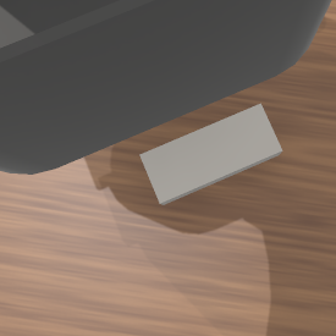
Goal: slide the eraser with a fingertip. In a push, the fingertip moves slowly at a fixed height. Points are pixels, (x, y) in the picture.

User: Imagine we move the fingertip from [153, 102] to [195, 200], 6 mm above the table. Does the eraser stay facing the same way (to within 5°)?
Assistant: No.
